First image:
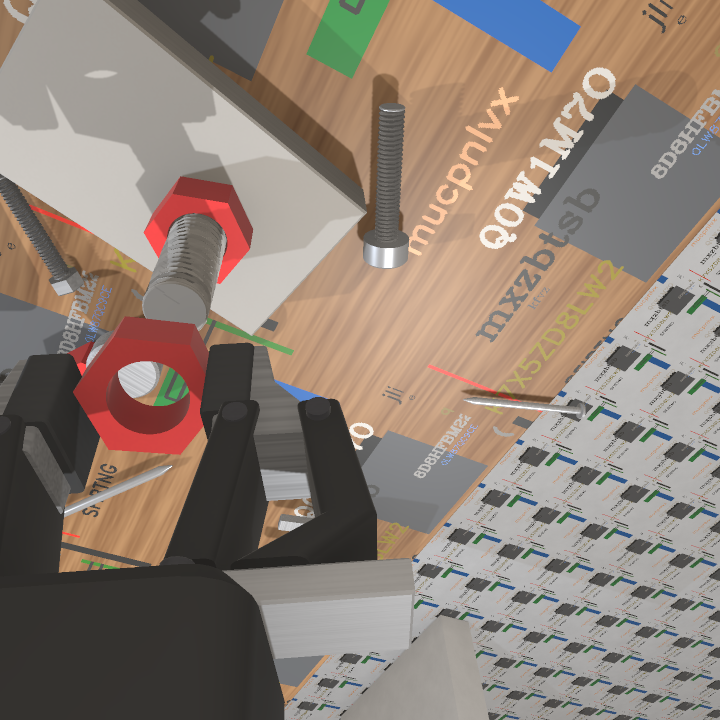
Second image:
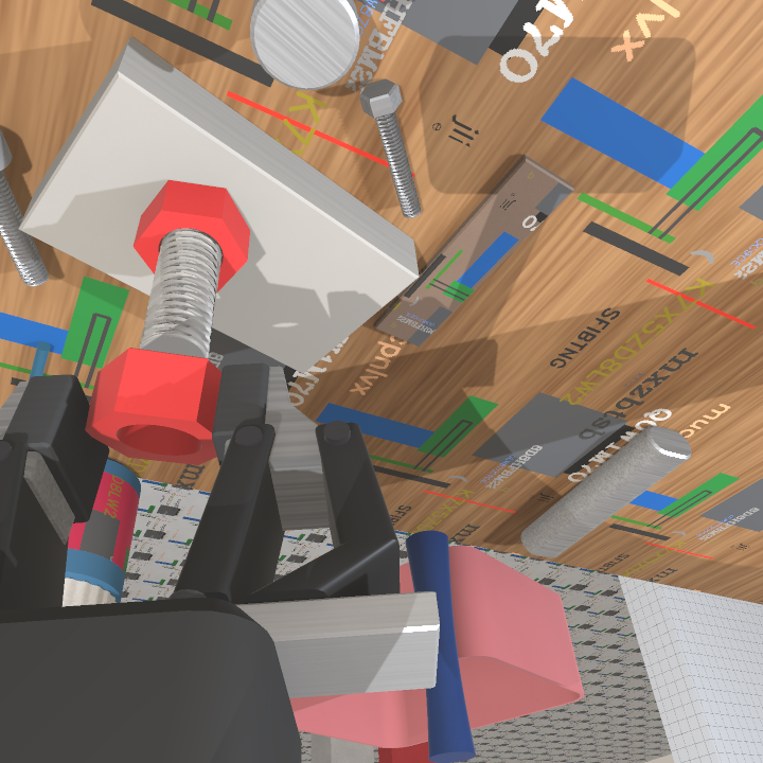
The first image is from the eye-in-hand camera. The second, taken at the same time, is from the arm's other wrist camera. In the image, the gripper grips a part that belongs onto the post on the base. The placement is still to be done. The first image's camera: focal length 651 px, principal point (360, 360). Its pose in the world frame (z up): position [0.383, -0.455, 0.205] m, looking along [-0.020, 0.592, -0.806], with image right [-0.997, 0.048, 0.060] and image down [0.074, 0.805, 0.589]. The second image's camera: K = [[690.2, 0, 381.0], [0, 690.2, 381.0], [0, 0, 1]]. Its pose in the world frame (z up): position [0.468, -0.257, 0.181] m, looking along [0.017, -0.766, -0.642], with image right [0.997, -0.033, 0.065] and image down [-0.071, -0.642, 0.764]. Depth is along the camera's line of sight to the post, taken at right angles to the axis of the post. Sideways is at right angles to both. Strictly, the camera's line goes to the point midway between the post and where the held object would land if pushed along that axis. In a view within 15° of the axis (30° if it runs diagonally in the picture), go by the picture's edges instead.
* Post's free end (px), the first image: (175, 310)
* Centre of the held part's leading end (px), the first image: (156, 372)
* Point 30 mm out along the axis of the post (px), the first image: (149, 389)
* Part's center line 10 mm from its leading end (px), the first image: (150, 391)
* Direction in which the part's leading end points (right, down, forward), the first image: [-0.16, -0.38, 0.91]
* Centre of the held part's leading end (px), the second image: (171, 380)
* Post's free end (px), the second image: (173, 357)
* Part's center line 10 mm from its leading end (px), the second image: (163, 424)
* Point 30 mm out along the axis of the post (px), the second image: (154, 467)
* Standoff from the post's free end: 13.7 mm
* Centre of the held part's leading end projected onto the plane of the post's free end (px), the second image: (179, 333)
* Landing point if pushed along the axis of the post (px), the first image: (167, 338)

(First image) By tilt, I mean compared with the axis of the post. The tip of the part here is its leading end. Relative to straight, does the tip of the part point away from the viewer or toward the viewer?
away

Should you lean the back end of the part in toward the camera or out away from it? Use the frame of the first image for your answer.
away

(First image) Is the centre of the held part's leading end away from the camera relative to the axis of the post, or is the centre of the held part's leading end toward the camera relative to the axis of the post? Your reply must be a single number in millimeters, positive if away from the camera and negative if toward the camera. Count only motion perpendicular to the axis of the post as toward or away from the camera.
8.6

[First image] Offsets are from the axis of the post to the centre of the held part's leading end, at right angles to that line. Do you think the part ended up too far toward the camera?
No

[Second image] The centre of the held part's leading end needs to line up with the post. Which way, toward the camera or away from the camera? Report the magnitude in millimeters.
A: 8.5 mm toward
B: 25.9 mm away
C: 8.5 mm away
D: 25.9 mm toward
C

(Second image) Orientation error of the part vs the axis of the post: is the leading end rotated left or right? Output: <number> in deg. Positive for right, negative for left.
1

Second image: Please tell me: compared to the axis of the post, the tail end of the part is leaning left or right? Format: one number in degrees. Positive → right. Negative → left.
-1
